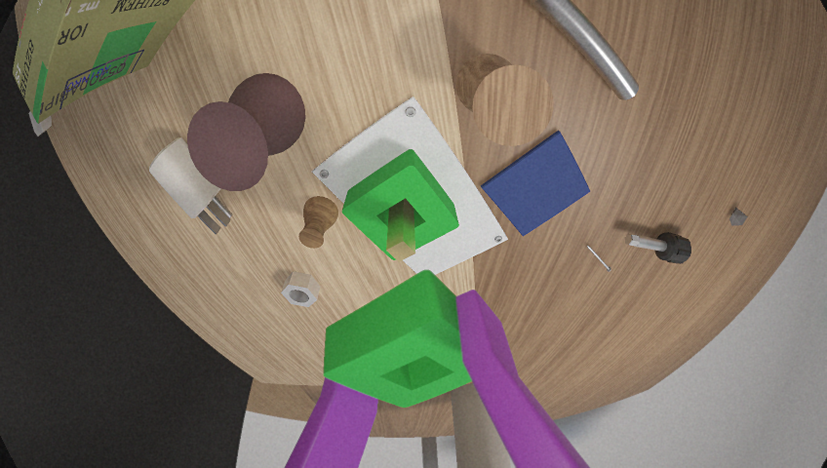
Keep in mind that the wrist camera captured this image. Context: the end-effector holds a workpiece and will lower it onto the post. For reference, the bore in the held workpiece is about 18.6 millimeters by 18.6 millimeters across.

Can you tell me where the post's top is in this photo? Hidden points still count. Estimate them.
(401, 251)
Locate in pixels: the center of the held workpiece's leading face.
(410, 330)
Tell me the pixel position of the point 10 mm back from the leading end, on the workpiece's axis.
(414, 352)
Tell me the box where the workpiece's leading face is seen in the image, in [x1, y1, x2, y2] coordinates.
[323, 266, 487, 370]
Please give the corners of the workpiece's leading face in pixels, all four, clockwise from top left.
(323, 328), (427, 266), (487, 327), (399, 370)
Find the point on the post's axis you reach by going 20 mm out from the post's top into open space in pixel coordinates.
(400, 285)
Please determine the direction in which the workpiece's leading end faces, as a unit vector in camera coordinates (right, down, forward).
[-0.15, -0.58, 0.80]
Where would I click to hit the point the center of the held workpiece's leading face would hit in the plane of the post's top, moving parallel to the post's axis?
(408, 256)
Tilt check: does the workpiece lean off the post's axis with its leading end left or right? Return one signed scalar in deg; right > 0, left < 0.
-6.4
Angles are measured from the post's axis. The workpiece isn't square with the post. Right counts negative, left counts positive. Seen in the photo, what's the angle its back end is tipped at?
-6.4°
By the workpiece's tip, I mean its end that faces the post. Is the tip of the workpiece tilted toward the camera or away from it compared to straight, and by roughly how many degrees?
Away from the camera, 5.2°
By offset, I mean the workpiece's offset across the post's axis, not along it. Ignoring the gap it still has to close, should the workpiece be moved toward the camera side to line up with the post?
Yes
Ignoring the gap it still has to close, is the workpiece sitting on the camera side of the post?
No
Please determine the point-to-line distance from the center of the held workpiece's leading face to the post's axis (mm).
4.8
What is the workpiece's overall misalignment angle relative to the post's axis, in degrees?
8.3
